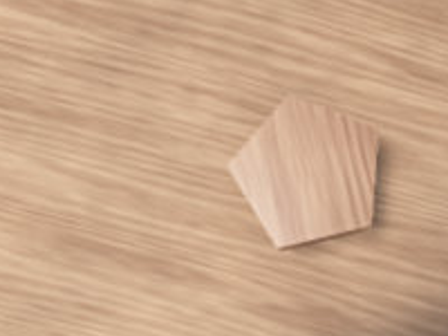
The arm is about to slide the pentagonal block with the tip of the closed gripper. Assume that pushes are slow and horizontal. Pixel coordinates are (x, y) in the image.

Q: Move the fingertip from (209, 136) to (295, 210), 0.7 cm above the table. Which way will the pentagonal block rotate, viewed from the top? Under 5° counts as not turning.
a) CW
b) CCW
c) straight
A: b
